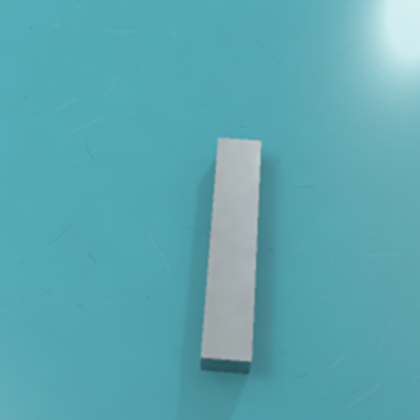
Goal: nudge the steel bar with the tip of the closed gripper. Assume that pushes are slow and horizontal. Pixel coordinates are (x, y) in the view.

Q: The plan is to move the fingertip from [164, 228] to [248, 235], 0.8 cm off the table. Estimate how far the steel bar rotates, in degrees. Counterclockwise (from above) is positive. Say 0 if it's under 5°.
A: -23
